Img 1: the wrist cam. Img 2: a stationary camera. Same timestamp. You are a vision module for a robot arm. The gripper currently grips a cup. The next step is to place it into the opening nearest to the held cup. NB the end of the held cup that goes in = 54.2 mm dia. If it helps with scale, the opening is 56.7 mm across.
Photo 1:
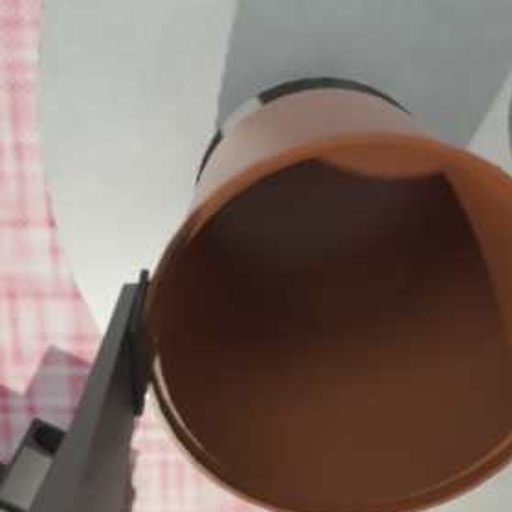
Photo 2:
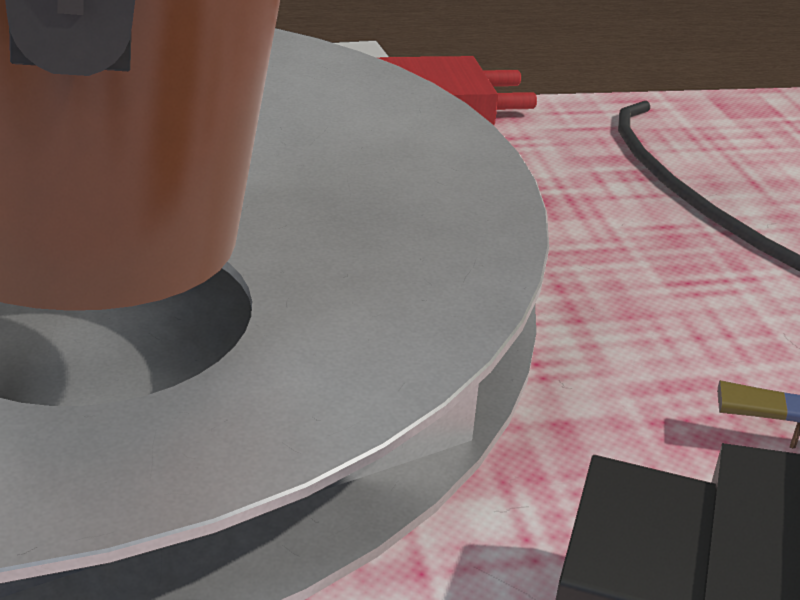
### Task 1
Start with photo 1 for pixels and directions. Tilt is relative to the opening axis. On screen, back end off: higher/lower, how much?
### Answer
Lower, 6°
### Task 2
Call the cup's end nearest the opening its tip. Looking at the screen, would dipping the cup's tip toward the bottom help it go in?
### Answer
Yes
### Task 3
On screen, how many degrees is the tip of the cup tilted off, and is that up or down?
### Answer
6°, up
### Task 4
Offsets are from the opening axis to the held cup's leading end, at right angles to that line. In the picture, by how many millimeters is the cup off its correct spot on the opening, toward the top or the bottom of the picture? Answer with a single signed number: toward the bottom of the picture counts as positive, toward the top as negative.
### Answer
-1.3 mm
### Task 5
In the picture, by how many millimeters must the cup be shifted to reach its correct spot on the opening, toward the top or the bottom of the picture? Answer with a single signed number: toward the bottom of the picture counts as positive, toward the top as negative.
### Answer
+1.3 mm
